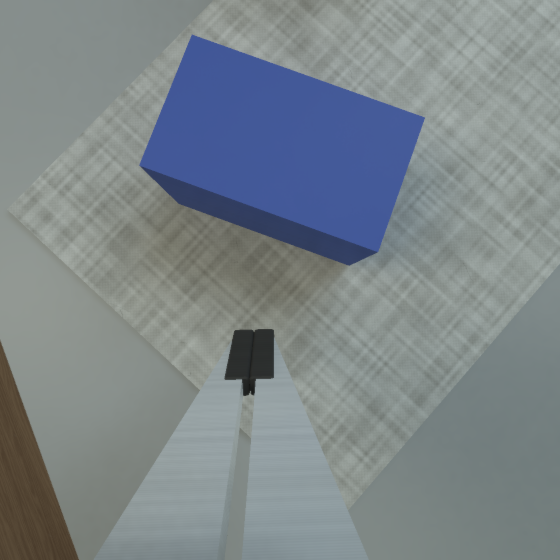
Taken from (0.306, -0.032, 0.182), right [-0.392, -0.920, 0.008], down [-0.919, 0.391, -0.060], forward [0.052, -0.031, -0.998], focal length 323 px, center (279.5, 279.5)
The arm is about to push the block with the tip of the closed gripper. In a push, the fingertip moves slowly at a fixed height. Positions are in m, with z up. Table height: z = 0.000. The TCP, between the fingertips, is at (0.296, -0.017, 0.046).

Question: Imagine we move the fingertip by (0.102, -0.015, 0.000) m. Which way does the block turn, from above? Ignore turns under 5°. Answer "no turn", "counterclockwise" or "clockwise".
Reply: clockwise
